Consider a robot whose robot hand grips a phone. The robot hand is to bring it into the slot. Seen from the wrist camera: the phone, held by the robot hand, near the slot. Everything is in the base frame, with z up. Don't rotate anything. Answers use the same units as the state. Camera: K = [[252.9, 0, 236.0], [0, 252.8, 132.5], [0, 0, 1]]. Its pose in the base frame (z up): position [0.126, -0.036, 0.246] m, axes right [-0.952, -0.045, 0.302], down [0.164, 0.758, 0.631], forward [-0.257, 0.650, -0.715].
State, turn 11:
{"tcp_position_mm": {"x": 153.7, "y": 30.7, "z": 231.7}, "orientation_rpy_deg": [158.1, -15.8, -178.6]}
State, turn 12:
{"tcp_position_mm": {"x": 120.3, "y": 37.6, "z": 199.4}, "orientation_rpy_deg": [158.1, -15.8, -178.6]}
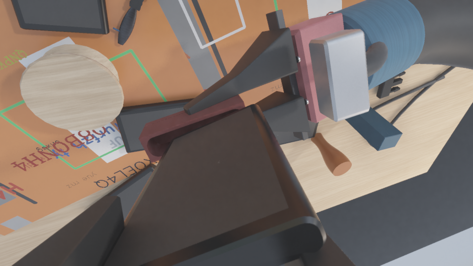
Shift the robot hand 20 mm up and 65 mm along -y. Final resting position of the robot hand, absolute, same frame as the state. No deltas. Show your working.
Now at {"x": 120.3, "y": 37.6, "z": 199.4}
Move by {"x": 0.0, "y": -65.0, "z": 20.0}
x: 120.3 + 0.0 = 120.3
y: 37.6 - 65.0 = -27.4
z: 199.4 + 20.0 = 219.4
Answer: {"x": 120.3, "y": -27.4, "z": 219.4}

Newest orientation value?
[158.1, -15.8, -178.6]
